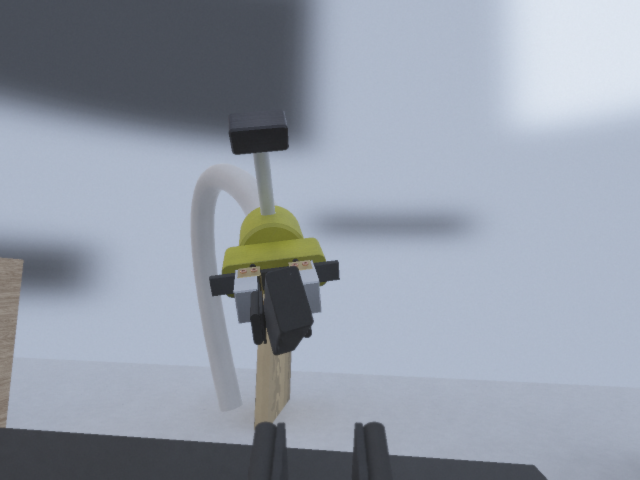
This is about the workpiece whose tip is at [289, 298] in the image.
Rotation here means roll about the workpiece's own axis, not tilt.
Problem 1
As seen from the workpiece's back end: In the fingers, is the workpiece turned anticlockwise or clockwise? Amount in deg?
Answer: 8° clockwise
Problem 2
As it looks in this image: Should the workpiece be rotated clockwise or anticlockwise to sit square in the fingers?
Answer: clockwise
